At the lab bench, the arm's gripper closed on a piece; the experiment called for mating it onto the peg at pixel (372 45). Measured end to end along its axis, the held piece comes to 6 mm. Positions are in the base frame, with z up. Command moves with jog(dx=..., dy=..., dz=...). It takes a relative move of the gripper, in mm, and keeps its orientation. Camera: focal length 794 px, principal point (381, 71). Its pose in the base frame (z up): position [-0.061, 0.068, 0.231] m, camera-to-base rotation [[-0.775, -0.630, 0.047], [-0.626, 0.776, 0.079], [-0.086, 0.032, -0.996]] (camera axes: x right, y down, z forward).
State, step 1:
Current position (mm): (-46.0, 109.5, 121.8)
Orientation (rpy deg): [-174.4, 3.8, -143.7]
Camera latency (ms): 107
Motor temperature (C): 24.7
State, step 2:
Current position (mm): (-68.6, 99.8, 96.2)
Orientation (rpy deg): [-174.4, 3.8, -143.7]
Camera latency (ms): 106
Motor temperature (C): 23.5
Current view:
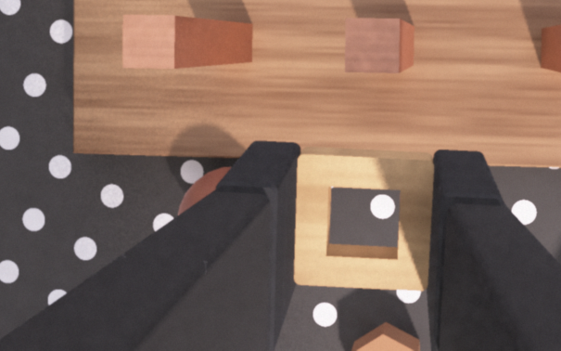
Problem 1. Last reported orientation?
[-174.4, 3.8, -143.7]

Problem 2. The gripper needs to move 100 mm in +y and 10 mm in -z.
jog(dx=0.0, dy=100.0, dz=-10.0)

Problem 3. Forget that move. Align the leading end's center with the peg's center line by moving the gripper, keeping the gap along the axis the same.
jog(dx=18.4, dy=-22.1, dz=0.0)
